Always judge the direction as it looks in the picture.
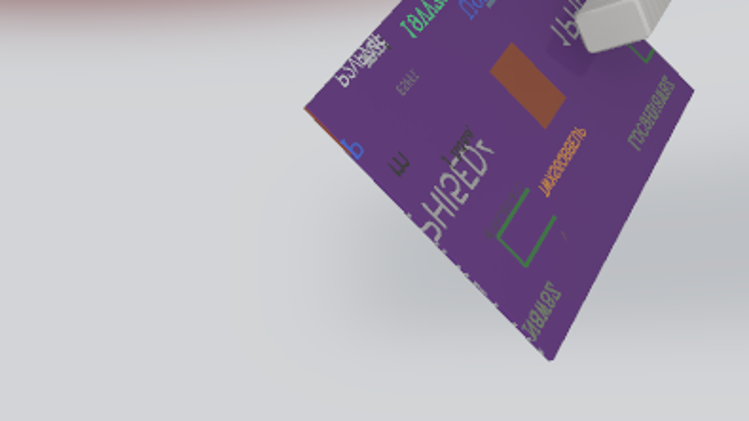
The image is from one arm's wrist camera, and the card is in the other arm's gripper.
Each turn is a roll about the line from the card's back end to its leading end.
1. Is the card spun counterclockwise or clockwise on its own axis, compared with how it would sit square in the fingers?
Counterclockwise
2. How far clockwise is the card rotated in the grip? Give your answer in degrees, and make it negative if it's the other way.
-20
